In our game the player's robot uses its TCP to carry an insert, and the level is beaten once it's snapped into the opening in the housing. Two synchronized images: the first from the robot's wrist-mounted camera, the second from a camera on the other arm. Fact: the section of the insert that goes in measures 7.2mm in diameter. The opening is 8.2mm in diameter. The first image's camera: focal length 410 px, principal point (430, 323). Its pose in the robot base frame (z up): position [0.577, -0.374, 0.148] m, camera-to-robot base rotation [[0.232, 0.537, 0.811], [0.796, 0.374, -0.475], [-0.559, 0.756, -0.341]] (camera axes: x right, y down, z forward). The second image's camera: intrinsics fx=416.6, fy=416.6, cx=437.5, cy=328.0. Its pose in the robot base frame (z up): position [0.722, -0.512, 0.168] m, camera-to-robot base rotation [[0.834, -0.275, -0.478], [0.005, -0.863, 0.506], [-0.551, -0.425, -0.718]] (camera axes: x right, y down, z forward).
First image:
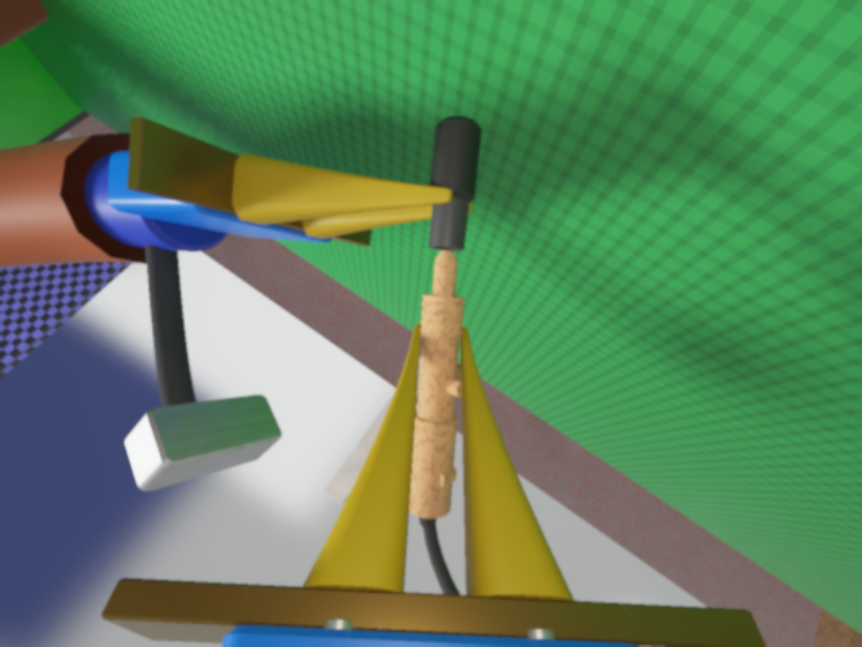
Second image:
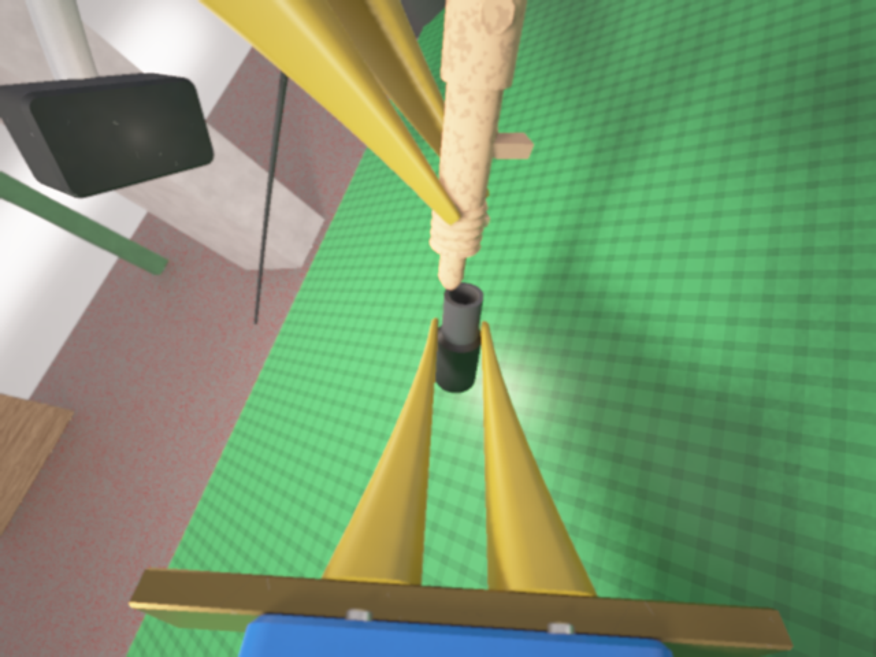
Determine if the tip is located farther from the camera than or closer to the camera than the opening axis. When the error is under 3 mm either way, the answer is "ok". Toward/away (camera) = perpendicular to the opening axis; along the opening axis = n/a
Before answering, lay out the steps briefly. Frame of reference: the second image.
The second image: tip at (450, 284), opening at (463, 294)
The first image: tip at (447, 251), opening at (446, 248)
Let g be the gap along the axis, d the offset away from the second image's camera, and s the offset to the right in the second image
s ≈ -4.2 mm
In the second image it looks 2.4 mm out along the axis: 0.77 g + 0.64 d + 0.01 s = 2.4
In the first image it looks 0.4 mm across the axis (right is positive): 0.91 d + 0.41 s = 0.4
Solving: g = 1.2 mm, d = 2.3 mm
=> ok
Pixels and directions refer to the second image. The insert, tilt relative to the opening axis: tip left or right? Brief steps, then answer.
Tip at (450, 284)
50 mm back along its center line: (474, 96)
If it were straight, that would be at (464, 96)
The difference has a component of 9.9 px right
At about 4.79 px/mm, that's 9.9 / 4.79 = 2.1 mm
Its rear end leans asin(2.1 / 50) = 2° that way, so its tip points left
=> Left
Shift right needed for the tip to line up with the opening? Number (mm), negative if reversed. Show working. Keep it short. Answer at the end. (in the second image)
Tip at (450, 284), opening at (463, 294)
Gap along the axis ≈ 1.3 mm
Pushed straight in, it lands at (449, 288)
Its miss has a component of 14.5 px left
Scale that way ≈ 3.42 px/mm
Offset = 14.5 / 3.42 = 4.2 mm
=> 4.2
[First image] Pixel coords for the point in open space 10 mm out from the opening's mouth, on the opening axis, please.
(442, 279)
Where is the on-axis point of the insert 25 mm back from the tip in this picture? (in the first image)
(441, 330)
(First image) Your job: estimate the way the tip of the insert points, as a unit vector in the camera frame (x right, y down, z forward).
[0.07, -0.99, -0.10]
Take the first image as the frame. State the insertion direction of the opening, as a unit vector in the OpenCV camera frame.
[0.10, -0.99, -0.07]
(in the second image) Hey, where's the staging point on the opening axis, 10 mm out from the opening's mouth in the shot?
(466, 266)
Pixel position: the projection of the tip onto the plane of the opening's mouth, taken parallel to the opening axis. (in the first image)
(447, 247)
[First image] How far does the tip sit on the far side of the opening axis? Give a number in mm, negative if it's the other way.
-4.8
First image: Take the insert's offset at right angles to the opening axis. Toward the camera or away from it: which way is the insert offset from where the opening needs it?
Toward
